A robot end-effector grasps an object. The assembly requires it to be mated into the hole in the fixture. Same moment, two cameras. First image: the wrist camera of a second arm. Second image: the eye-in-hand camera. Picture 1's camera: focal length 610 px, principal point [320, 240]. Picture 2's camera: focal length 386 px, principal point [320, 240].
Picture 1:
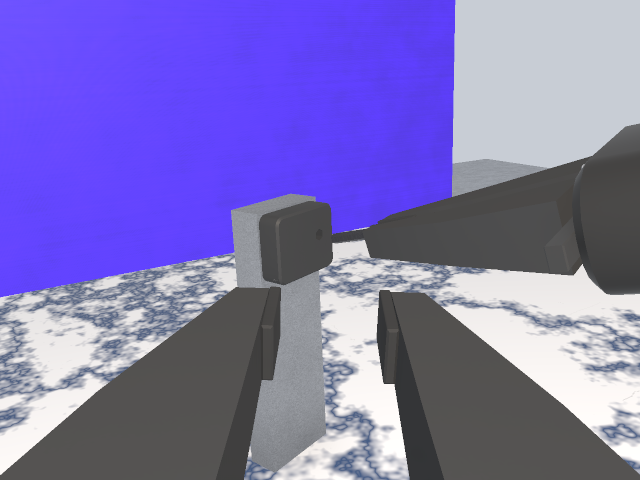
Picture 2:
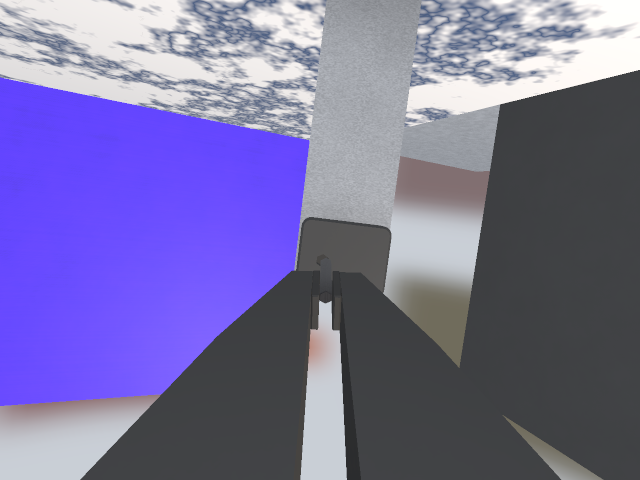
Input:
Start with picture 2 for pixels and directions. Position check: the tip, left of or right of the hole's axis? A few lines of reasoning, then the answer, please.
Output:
Tip at [325, 262], hole at [322, 260]
Gap along the axis ≈ 9.8 mm
Pushed straight in, it lands at [324, 259]
Its miss has a component of 2.5 px right
Scale that way ≈ 2.21 px/mm
Offset = 2.5 / 2.21 = 1.1 mm
=> Right
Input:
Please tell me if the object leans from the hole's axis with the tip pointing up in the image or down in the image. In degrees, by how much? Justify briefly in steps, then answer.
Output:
Tip at [325, 262]
30 mm back along its center line: [325, 294]
If it were straight, that would be at [329, 274]
The difference has a component of 20.7 px down in the image
At about 2.81 px/mm, that's 20.7 / 2.81 = 7.4 mm
Its back end leans asin(7.4 / 30) = 14° that way, so its tip points up in the image
=> 14 degrees up
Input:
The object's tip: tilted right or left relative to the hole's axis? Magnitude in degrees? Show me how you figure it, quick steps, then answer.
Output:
Tip at [325, 262]
30 mm back along its center line: [325, 294]
If it were straight, that would be at [329, 274]
The difference has a component of 3.6 px left
At about 2.84 px/mm, that's 3.6 / 2.84 = 1.3 mm
Its back end leans asin(1.3 / 30) = 2° that way, so its tip points right
=> 2 degrees right
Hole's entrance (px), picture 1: [319, 234]
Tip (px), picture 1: [333, 238]
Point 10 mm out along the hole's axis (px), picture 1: [335, 237]
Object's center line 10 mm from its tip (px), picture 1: [349, 236]
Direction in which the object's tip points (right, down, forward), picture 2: [0.02, -0.32, 0.95]
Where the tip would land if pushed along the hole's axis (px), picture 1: [317, 236]
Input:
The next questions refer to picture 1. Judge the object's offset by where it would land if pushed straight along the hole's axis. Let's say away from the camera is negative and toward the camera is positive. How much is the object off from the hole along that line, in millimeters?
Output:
+0.9 mm
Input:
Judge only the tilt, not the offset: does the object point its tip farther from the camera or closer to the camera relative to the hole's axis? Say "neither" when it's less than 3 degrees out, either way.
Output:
Farther
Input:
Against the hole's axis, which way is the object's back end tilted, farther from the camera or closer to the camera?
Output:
Closer
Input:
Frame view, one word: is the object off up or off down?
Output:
down
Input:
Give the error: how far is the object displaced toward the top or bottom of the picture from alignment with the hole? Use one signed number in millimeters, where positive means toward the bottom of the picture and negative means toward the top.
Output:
+0.8 mm
